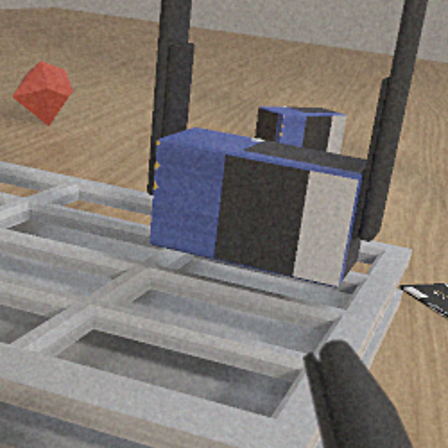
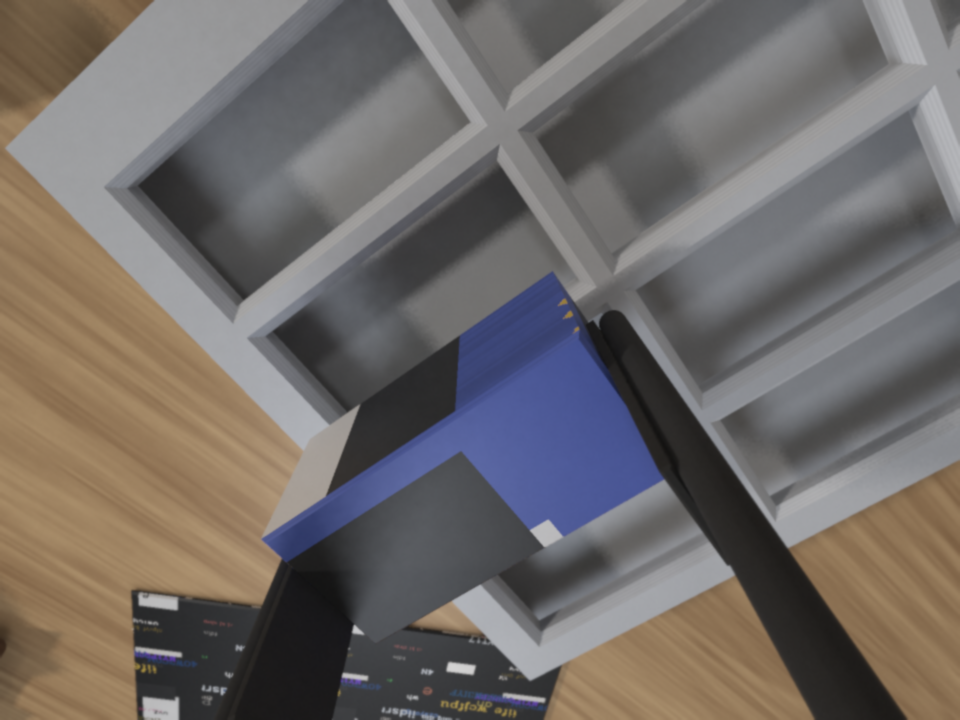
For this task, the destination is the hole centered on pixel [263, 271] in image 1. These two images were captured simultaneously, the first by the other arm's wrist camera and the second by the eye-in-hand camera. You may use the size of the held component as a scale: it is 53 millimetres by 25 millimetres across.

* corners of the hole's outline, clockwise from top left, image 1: [162, 263], [195, 241], [359, 278], [341, 306]
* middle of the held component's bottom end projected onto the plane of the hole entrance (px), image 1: [250, 289]
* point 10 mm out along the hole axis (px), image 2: [527, 468]
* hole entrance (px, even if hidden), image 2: [523, 441]
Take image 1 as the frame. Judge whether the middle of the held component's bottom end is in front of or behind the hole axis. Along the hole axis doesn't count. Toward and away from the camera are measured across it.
in front
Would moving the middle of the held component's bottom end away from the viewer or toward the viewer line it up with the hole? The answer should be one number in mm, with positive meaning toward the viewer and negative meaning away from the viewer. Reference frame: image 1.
-16.7
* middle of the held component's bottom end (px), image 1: [255, 254]
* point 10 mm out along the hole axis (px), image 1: [267, 239]
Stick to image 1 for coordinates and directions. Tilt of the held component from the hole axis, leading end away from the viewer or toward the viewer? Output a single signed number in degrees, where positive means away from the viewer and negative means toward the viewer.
0
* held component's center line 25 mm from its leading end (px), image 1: [267, 164]
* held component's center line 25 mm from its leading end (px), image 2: [465, 492]
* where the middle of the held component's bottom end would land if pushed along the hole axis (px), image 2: [468, 385]
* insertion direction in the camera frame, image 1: [-0.12, 0.89, 0.43]
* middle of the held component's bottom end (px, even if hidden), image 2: [467, 409]
